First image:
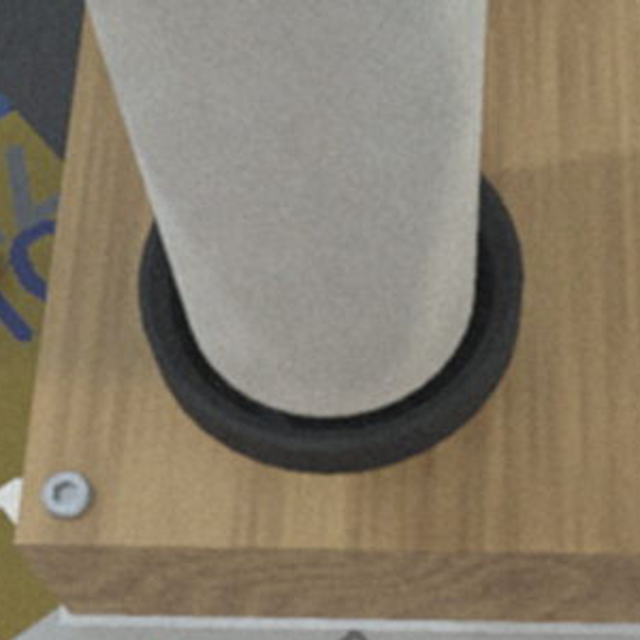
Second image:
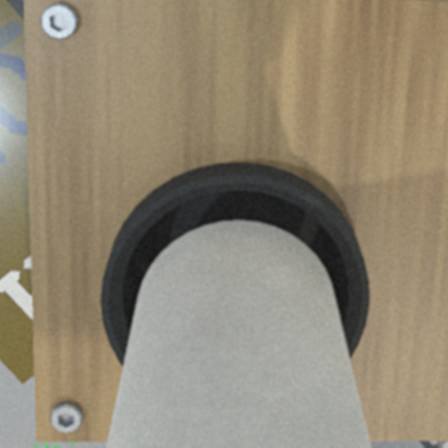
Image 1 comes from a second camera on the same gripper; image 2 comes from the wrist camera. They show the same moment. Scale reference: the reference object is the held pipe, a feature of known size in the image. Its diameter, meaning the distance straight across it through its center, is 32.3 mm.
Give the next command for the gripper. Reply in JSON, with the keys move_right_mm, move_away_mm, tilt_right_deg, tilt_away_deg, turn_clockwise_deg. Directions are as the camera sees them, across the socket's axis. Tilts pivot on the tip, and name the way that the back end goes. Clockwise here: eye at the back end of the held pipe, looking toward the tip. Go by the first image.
{"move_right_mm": 0.2, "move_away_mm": 1.7, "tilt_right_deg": 0, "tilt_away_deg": 0, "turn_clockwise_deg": 0}
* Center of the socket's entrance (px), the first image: x=330, y=273
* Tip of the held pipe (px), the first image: x=330, y=286
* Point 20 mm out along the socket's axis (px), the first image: x=316, y=170
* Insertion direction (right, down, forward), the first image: [0.02, 0.38, 0.93]
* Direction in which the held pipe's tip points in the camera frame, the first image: [0.02, 0.38, 0.93]
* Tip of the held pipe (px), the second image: x=236, y=312
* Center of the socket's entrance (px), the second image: x=236, y=302
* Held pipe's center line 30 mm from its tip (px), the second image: x=238, y=419
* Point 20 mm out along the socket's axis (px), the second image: x=237, y=367
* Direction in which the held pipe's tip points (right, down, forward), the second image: [-0.09, -0.26, 0.96]
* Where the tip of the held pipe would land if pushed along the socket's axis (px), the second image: x=236, y=312
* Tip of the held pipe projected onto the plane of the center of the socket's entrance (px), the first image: x=330, y=287
